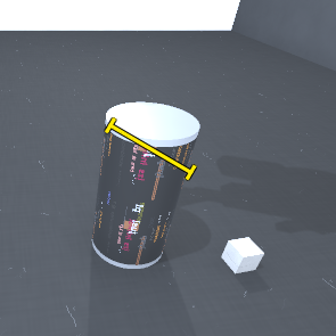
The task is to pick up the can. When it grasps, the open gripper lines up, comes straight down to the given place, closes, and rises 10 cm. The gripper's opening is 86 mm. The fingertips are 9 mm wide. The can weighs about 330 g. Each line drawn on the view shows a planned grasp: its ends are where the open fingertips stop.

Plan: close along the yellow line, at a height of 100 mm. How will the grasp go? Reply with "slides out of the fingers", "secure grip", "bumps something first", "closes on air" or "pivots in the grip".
secure grip
